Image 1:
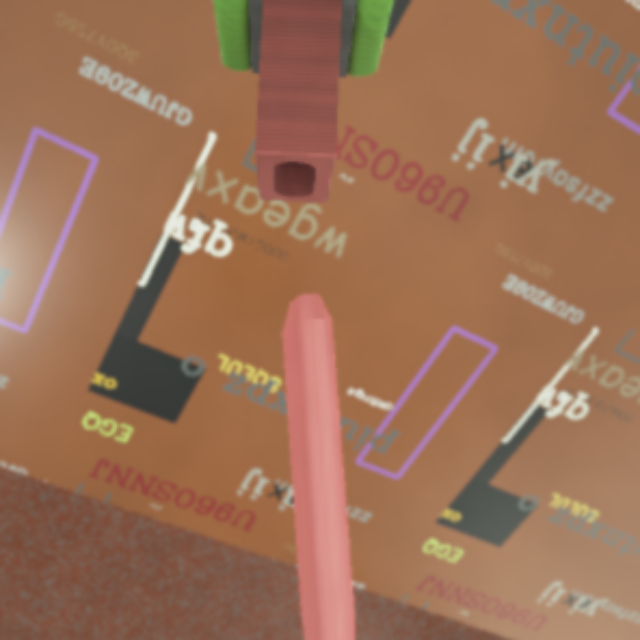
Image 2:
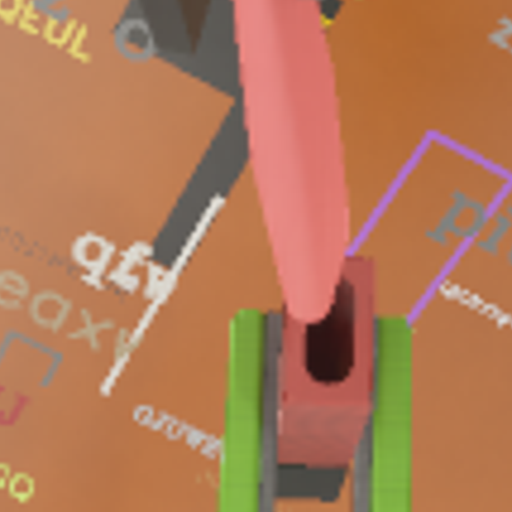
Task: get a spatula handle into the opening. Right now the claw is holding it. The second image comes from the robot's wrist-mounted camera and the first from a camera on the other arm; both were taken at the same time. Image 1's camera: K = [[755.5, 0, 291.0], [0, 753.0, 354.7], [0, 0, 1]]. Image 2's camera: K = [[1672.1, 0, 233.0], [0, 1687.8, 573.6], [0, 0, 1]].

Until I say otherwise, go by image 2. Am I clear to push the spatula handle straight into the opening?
Not yet. Tilt the spatula handle's tail end 6° to the right, pivoting on its leading end. Turn it 13° anticlockwise, as seen from its tail end. Shift the spatula handle 2.3 mm to the right. Then slide it straight in.
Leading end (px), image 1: [304, 299]
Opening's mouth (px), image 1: [294, 180]
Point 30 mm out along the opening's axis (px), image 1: [284, 387]
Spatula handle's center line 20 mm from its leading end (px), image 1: [314, 440]
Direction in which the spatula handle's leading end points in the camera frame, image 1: [-0.07, -0.99, 0.13]
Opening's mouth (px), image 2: [330, 329]
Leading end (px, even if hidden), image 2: [320, 278]
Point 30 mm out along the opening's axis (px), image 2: [348, 246]
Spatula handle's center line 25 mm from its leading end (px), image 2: [305, 193]
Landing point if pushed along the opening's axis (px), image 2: [312, 322]
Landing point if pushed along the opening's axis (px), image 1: [309, 183]
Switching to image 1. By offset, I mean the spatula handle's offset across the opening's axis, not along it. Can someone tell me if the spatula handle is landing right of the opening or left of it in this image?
It's landing right of it.
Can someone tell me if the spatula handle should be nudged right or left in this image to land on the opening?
It should be nudged left.
